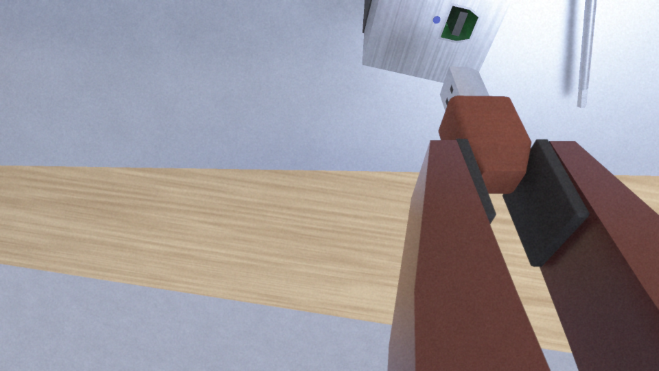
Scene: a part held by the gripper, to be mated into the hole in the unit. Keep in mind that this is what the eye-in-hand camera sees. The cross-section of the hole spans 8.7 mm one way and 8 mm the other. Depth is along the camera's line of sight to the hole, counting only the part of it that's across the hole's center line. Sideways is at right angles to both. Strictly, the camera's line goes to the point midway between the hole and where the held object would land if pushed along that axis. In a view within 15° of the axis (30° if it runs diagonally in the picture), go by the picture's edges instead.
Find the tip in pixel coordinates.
[459, 80]
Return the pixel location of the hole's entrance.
[460, 25]
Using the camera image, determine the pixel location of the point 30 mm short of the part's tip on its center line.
[496, 178]
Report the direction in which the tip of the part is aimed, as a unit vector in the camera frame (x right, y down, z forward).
[-0.03, -0.79, 0.62]
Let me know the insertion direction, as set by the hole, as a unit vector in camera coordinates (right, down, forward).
[0.09, -0.64, 0.76]
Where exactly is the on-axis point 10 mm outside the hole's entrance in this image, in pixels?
[466, 37]
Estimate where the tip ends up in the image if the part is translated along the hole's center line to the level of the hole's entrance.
[444, 40]
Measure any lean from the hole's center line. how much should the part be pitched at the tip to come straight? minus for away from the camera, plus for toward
-14°
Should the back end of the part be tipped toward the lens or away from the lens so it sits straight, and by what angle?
Toward the lens, 14°
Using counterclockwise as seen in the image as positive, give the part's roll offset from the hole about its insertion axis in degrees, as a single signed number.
8
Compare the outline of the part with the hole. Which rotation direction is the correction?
Clockwise
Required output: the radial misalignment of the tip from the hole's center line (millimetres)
5.6 mm
